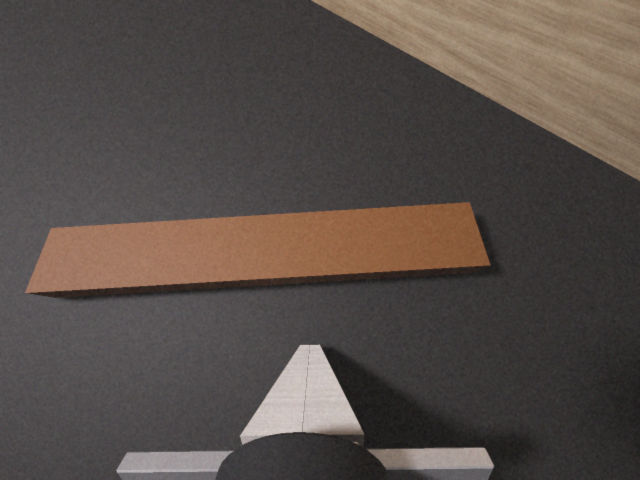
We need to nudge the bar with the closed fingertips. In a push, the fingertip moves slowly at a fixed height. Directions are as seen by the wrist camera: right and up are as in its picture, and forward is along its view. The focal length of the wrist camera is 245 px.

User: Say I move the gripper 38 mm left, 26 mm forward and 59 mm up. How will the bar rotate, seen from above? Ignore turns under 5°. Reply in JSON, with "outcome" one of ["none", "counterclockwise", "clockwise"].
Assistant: {"outcome": "none"}

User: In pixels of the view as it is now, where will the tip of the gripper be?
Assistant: (253, 242)

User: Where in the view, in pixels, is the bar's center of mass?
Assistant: (261, 250)

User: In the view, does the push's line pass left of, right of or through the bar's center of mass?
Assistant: Through it
